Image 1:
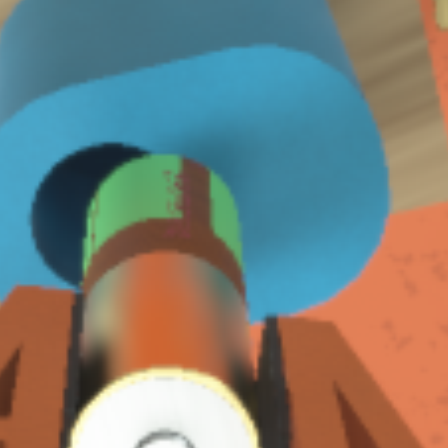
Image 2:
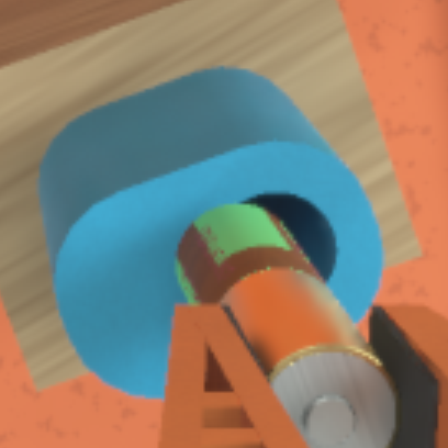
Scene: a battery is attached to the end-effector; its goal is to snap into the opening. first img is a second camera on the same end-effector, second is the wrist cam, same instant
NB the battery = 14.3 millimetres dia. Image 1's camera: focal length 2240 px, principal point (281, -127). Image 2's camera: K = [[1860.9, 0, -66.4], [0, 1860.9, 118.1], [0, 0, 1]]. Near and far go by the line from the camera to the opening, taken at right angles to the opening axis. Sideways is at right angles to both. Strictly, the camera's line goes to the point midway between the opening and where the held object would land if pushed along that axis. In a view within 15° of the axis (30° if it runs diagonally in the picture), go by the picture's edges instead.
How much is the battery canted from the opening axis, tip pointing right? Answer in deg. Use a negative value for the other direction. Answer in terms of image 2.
-1
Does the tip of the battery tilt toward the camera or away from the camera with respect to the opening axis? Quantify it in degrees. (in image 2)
Toward, 1 degree
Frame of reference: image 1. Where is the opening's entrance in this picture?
(110, 219)
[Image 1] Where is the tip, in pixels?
(163, 225)
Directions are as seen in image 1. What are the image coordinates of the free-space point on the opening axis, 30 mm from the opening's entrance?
(112, 345)
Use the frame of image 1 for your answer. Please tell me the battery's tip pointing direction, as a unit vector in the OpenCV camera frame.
[-0.05, -0.19, 0.98]
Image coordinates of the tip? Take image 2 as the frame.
(234, 260)
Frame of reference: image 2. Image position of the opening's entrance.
(274, 252)
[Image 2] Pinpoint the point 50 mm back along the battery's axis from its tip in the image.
(327, 417)
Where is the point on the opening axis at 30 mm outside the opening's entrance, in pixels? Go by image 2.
(321, 335)
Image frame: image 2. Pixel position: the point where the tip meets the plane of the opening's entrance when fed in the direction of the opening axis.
(232, 256)
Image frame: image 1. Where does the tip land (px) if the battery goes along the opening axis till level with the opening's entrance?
(162, 220)
